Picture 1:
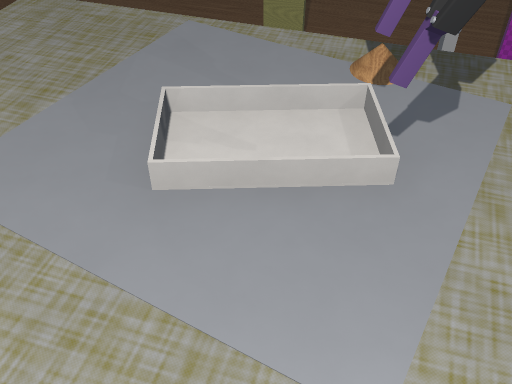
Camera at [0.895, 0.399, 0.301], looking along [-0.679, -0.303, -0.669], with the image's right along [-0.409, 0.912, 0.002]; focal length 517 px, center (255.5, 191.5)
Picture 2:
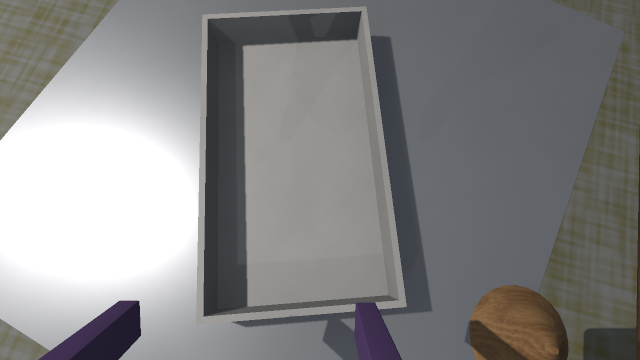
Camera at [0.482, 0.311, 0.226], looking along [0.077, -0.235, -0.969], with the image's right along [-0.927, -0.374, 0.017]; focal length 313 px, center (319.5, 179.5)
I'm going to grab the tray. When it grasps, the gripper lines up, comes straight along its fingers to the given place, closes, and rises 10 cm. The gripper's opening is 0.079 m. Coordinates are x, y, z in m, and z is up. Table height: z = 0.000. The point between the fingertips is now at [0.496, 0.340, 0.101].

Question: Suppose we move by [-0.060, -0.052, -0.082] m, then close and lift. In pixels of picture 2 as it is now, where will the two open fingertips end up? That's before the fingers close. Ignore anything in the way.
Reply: [331, 251] and [452, 252]

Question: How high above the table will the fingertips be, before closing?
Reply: 0.019 m

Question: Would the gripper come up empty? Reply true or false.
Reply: false
